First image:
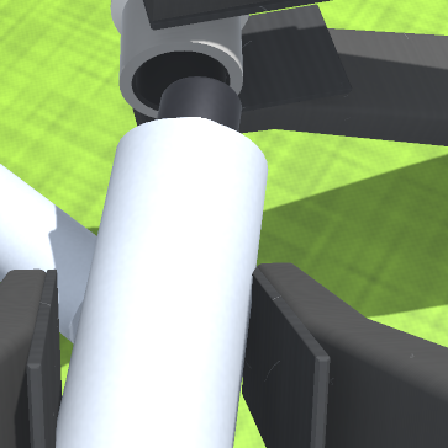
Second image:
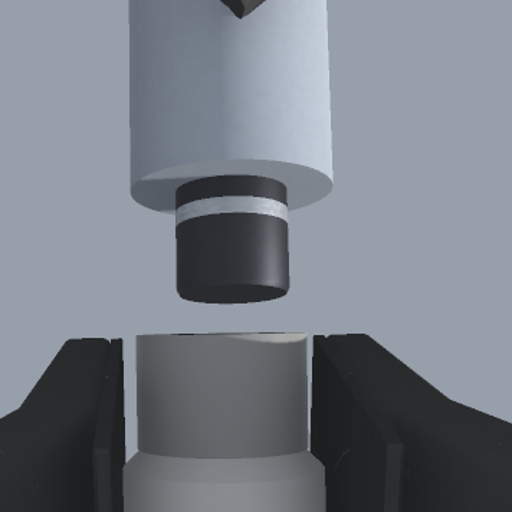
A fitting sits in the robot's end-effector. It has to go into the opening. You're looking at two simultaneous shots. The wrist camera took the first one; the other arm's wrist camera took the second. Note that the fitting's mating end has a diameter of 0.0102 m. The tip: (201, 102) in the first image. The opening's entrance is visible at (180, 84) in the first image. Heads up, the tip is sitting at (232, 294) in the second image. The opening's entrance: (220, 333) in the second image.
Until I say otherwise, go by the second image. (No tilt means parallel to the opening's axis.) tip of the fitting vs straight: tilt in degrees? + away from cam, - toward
-9°

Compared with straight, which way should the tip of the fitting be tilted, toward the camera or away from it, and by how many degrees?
Away from the camera, 9°

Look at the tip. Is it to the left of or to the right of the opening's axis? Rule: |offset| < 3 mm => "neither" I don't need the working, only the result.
neither

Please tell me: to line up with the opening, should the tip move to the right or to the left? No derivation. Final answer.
Left

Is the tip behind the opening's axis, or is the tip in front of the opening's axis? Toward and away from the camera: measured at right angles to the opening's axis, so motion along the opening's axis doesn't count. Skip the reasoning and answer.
In front

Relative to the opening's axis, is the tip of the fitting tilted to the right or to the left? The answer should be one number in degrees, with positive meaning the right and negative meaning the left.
0
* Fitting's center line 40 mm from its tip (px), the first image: (149, 402)
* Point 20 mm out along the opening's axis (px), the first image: (180, 219)
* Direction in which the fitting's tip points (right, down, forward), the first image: [0.19, -0.90, 0.40]
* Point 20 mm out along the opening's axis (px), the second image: (217, 119)
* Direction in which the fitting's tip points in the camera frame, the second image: [0.01, 0.99, -0.13]
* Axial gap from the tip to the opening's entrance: 3.6 mm
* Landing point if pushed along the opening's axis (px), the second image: (233, 333)
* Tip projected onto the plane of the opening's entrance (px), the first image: (201, 79)
